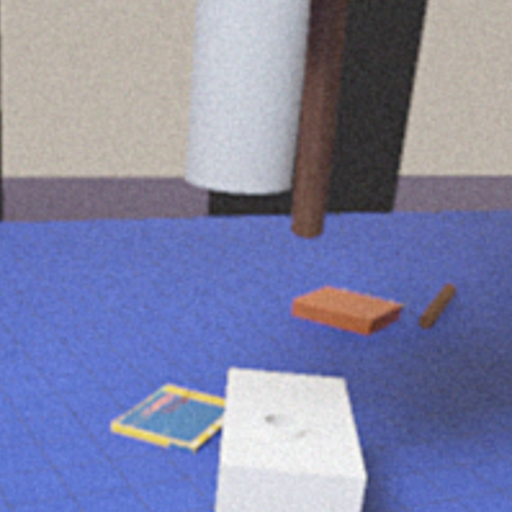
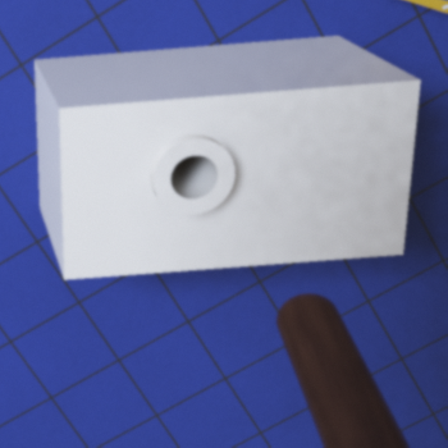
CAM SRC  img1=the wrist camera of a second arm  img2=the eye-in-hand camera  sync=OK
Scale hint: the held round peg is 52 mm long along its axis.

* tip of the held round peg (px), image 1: (307,233)
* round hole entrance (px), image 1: (279,420)
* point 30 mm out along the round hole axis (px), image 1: (298,270)
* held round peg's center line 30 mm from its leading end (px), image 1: (323,56)
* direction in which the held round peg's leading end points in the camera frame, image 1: [-0.01, 0.82, 0.57]
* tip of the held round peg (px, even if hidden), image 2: (306,318)
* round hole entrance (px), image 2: (194,177)
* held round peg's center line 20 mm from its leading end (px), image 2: (360,434)
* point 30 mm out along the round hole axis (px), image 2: (274,281)
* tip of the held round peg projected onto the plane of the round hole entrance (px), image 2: (200,181)
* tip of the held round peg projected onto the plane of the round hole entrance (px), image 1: (283,419)
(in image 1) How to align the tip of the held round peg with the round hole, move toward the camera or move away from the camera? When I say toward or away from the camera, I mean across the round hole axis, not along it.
toward
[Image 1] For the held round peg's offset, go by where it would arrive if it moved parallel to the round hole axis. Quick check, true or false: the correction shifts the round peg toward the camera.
True
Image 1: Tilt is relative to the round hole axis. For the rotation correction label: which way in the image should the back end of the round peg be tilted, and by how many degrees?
Right, 1.9°
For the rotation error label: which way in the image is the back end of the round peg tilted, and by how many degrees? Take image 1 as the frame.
Left, 1.9°
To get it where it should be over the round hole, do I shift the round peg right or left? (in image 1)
left
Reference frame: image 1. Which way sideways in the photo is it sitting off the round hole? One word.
right
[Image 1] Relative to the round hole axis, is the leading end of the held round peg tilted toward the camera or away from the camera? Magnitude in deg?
away, 10.3°
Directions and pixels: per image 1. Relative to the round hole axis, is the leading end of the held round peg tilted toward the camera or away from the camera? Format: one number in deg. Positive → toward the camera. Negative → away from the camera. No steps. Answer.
-10.3
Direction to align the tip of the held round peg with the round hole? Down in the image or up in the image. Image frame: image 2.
up
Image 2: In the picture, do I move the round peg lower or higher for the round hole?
Move it higher in the picture.
